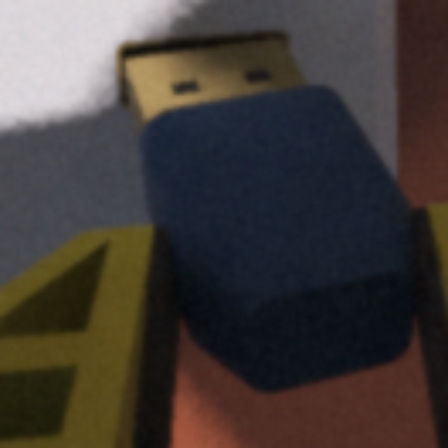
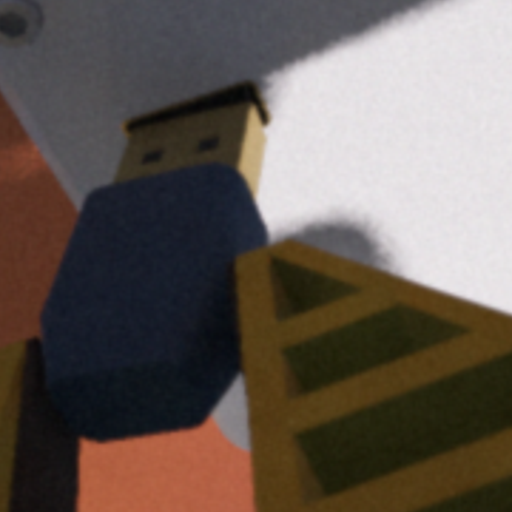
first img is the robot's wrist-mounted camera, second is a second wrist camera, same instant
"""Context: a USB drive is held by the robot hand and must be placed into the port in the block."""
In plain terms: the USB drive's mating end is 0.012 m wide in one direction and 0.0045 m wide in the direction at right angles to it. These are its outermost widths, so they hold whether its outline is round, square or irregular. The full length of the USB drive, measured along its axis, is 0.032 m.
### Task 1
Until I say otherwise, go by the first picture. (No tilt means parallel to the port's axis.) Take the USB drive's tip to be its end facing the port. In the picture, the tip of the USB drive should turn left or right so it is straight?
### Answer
right
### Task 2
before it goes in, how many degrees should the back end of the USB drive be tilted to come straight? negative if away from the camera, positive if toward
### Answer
+7°
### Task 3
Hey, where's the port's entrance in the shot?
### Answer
(205, 70)
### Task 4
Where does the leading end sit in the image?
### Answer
(206, 72)
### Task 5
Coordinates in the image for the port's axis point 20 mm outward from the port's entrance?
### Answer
(223, 188)
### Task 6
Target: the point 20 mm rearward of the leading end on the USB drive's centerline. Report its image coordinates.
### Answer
(275, 216)
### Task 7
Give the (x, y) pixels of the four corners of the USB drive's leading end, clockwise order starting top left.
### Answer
(124, 58), (281, 36), (282, 86), (129, 110)
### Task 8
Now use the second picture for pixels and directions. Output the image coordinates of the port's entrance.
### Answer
(197, 123)
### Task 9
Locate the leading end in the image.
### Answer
(199, 133)
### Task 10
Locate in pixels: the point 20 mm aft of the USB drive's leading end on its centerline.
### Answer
(160, 283)
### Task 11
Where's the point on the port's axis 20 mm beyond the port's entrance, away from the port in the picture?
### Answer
(206, 279)
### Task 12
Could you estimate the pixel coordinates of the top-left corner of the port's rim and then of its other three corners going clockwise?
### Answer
(123, 123), (252, 81), (270, 122), (145, 163)
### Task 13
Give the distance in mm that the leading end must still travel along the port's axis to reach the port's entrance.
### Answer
1.3 mm
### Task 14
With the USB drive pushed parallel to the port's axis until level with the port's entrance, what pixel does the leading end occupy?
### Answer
(198, 125)
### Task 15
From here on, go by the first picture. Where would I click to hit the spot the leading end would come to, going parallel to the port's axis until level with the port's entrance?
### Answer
(205, 66)
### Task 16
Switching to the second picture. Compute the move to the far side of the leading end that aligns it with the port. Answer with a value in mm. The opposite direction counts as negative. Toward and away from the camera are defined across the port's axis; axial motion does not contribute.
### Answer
-0.3
